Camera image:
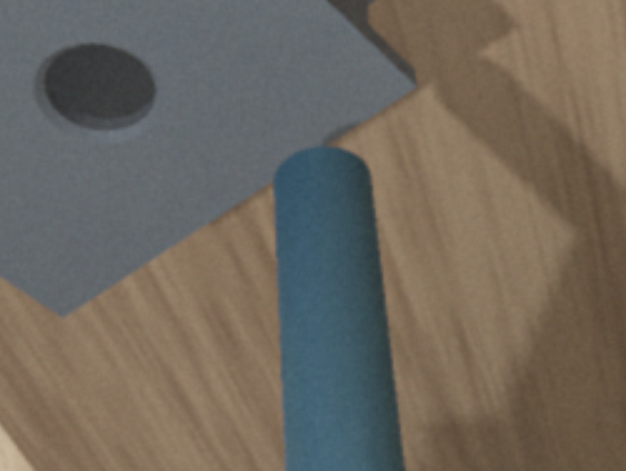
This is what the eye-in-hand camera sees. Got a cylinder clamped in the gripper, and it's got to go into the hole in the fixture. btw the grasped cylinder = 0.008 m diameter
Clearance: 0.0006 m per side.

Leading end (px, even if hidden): [321, 176]
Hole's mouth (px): [99, 94]
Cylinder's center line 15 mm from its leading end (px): [333, 320]
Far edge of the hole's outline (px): [99, 136]
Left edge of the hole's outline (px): [42, 89]
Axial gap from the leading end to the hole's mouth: 7.0 mm
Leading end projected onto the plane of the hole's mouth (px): [321, 121]
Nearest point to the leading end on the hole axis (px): [89, 149]

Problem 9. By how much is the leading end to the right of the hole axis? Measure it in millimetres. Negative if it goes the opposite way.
18.7

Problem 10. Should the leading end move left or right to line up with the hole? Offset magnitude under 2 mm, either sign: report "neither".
Left

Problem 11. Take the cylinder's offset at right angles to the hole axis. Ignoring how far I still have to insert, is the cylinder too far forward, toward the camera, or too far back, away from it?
It's too far back.

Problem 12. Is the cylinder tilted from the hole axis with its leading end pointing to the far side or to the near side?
Near side

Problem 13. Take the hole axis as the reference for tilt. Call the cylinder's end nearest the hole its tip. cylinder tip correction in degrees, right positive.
3

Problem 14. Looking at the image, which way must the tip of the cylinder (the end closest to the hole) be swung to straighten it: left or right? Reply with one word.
right
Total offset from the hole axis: 18.7 mm
